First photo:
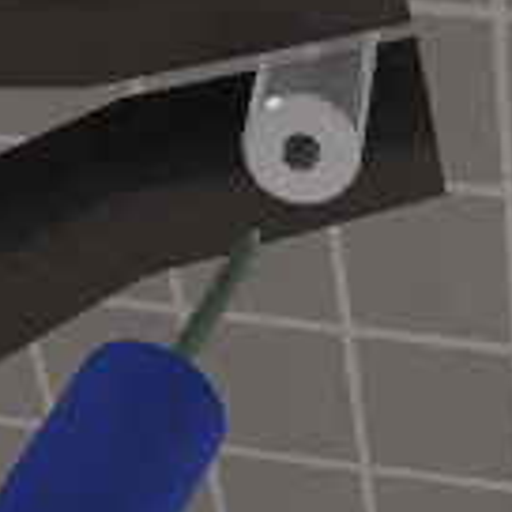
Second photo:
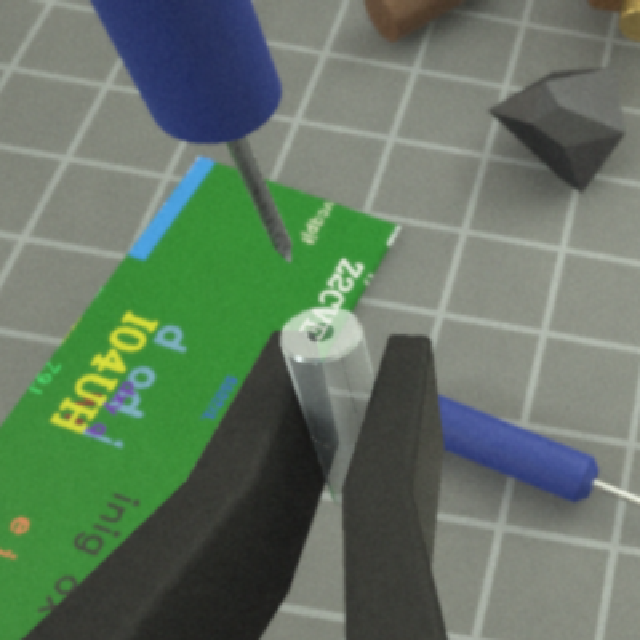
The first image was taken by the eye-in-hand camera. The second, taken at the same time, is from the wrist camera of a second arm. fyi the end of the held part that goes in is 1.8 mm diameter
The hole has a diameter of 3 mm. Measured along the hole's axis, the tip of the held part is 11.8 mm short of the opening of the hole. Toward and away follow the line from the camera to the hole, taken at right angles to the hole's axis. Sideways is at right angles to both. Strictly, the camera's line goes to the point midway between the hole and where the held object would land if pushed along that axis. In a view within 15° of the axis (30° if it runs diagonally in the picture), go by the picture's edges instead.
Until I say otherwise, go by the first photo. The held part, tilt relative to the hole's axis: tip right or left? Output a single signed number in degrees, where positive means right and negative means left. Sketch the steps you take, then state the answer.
Tip at (258, 231)
30 mm back along its center line: (105, 481)
If it were straight, that would be at (209, 472)
The difference has a component of 101.2 px left
At about 16.25 px/mm, that's 101.2 / 16.25 = 6.2 mm
Its rear end leans asin(6.2 / 30) = 12° that way, so its tip points right
Answer: 12

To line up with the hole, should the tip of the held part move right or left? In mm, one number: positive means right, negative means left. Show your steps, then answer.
Tip at (258, 231), hole at (301, 152)
Gap along the axis ≈ 11.8 mm
Pushed straight in, it lands at (274, 153)
Its miss has a component of 26.4 px left
Scale that way ≈ 13.39 px/mm
Offset = 26.4 / 13.39 = 2.0 mm
Answer: 2.0

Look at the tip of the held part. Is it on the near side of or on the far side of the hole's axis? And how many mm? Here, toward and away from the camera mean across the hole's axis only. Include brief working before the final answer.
The first photo: tip at (258, 231), hole at (301, 152)
The second photo: tip at (289, 261), hole at (320, 332)
Let g be the gap along the axis, d the offset away from the first photo's camera, and s the offset to the right in the first photo
s ≈ -2.0 mm
In the first photo it looks 6.0 mm out along the axis: 0.47 g + 0.88 d + 0.01 s = 6.0
In the second photo it looks 7.5 mm out along the axis: 0.74 g - 0.49 d + 0.47 s = 7.5
Solving: g = 11.8 mm, d = 0.6 mm
Answer: far side, 0.6 mm

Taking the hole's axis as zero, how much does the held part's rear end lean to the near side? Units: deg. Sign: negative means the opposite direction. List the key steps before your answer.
If it were straight, the held part would be seen about 30° from end-on
It's seen about 37° from end-on
Its rear end leans 37 - 30 = 7° to the far side, so its tip points to the near side
Answer: -7
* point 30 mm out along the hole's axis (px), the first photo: (261, 368)
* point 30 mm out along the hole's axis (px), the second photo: (250, 84)
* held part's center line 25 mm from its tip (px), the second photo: (202, 64)
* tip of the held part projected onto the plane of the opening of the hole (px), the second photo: (314, 345)
